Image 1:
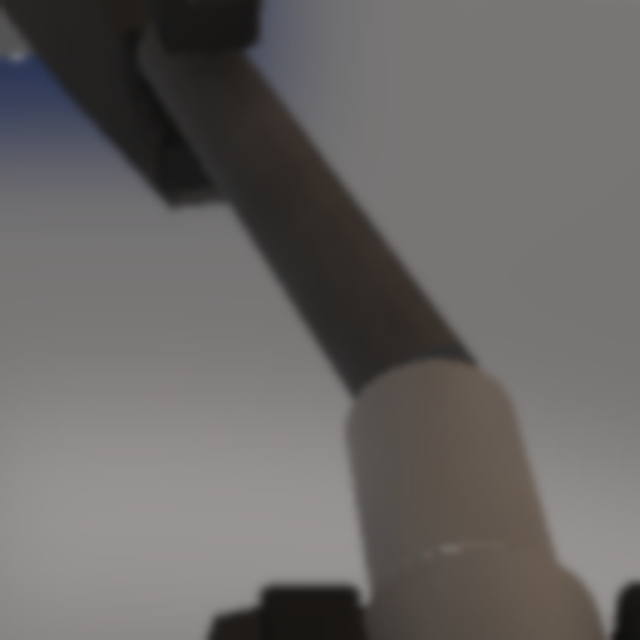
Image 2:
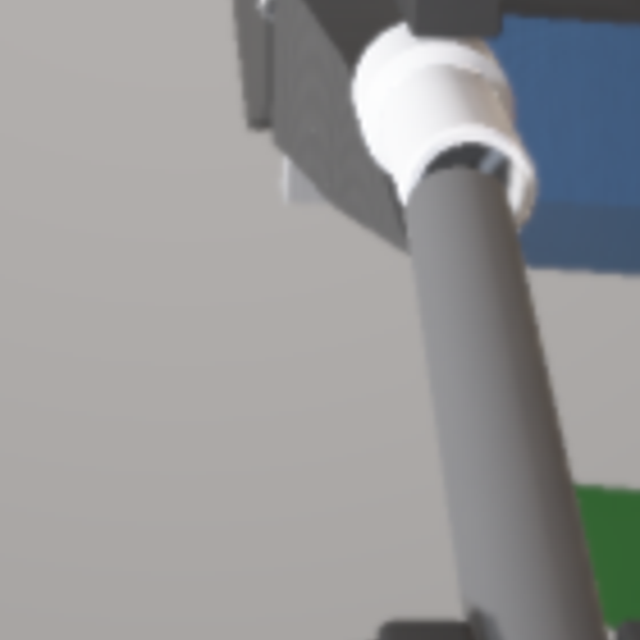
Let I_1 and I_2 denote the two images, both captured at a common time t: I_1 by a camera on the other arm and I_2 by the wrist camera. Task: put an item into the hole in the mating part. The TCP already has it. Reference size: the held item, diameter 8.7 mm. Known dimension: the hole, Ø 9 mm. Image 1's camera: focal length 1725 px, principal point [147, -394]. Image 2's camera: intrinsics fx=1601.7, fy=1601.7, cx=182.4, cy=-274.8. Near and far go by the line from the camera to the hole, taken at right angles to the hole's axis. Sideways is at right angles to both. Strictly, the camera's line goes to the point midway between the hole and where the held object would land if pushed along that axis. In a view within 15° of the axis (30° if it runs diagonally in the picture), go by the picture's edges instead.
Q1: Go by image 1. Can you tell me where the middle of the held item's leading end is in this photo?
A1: [425, 398]

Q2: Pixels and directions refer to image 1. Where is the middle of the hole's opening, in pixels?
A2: [429, 423]

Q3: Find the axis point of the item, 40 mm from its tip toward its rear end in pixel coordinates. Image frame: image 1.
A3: [206, 79]

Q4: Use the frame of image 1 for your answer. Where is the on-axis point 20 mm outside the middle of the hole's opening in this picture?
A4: [384, 220]

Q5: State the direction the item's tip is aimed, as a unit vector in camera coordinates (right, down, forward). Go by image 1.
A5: [0.35, 0.31, -0.89]

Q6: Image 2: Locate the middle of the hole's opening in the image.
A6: [470, 191]

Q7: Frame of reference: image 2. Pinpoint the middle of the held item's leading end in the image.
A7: [457, 207]

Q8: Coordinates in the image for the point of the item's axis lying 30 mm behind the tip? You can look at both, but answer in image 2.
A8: [519, 546]

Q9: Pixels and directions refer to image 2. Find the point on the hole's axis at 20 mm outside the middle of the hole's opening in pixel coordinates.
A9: [521, 315]

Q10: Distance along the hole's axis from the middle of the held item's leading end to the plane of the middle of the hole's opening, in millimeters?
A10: 4.1 mm

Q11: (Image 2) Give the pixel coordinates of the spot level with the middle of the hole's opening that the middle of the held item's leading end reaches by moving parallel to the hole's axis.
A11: [448, 185]

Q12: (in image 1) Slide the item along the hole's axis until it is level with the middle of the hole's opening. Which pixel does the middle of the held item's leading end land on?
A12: [436, 444]

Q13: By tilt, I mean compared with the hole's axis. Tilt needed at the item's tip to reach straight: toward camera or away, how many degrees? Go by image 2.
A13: Away, 17°

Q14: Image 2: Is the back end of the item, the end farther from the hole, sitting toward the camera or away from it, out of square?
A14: Away from it

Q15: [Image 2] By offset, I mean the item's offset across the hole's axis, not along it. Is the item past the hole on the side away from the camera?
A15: No

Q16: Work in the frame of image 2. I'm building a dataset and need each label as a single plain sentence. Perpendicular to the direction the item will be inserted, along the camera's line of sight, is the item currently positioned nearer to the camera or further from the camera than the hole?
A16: It is positioned nearer to the camera.

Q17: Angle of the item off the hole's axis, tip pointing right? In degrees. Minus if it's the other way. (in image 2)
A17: 8

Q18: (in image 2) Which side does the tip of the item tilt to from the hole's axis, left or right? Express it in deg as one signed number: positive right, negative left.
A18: 8
